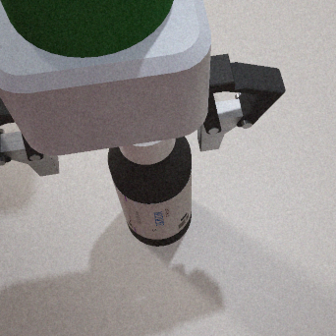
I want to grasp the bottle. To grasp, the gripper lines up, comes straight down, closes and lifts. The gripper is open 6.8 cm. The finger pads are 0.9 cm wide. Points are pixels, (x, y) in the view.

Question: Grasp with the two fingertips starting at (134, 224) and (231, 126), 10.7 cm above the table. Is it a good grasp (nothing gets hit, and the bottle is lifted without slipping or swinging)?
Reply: No
